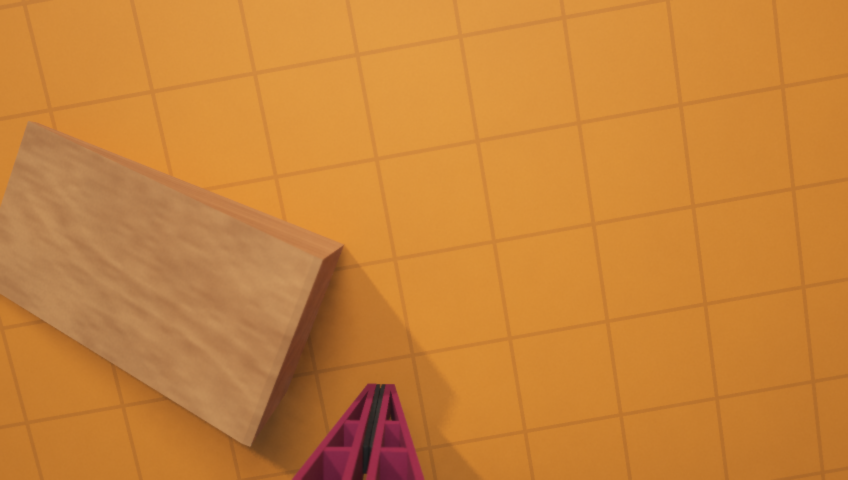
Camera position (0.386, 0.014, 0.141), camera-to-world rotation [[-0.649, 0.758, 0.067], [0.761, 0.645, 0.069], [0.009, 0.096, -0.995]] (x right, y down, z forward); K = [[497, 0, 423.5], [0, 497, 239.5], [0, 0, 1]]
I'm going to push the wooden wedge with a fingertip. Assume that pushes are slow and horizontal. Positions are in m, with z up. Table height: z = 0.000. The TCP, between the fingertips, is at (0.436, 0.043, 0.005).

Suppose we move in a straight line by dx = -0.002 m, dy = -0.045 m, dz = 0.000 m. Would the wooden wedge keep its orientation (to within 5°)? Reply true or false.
false
